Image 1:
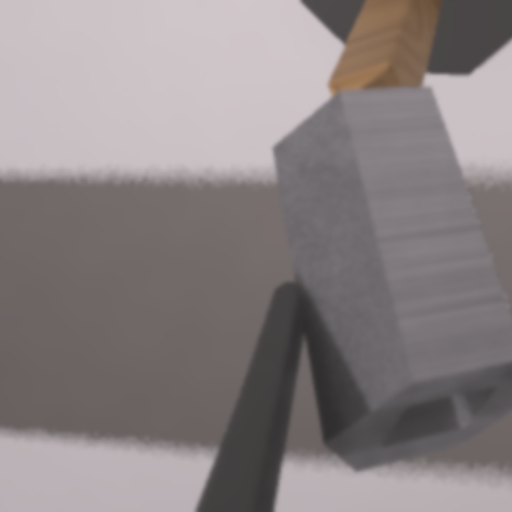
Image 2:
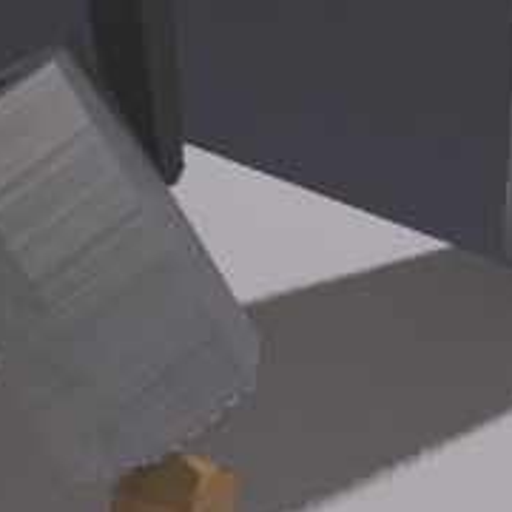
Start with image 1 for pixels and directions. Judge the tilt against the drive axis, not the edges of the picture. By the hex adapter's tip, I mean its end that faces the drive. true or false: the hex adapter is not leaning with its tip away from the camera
true
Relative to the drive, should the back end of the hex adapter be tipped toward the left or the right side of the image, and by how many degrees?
Toward the left side, 28.8 degrees
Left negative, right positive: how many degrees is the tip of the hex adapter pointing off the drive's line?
-28.8°
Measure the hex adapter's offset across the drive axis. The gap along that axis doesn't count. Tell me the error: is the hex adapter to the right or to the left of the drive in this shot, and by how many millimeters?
To the right, 0.9 millimeters
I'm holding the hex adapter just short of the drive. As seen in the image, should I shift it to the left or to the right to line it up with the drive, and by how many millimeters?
To the left, 0.9 mm
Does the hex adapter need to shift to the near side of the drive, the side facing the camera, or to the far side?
near
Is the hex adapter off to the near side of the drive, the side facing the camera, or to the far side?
far
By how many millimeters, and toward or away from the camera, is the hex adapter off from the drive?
1.2 mm away from the camera.
